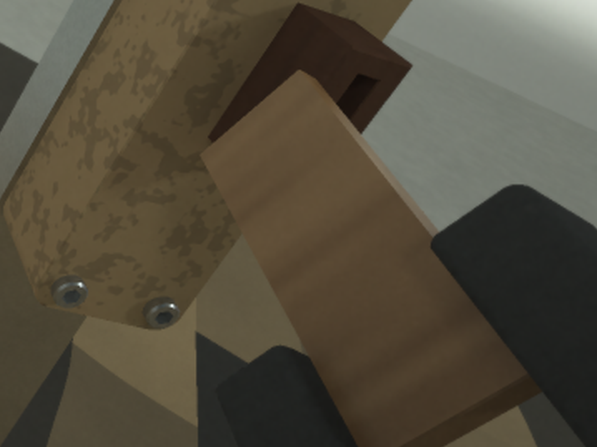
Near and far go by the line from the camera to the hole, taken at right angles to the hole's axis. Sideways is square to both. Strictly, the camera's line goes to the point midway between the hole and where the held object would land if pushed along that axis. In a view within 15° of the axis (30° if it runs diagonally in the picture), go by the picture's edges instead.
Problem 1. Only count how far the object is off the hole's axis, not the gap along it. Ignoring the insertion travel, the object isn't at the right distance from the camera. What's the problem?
It's too close to the camera.
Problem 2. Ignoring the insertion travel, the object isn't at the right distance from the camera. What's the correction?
Move it farther from the camera.
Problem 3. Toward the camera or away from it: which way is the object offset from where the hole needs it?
Toward
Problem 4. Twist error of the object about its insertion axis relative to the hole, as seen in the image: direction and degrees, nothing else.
clockwise 11°
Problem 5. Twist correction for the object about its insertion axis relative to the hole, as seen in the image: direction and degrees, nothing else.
counterclockwise 11°
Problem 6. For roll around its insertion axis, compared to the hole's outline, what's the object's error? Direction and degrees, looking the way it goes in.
Clockwise 11°
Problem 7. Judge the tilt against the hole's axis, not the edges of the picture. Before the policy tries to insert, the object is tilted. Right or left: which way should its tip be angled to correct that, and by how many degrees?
Left, 7 degrees
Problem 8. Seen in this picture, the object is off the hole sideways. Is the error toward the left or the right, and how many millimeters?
Toward the left, 6.1 mm
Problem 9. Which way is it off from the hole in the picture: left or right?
Left
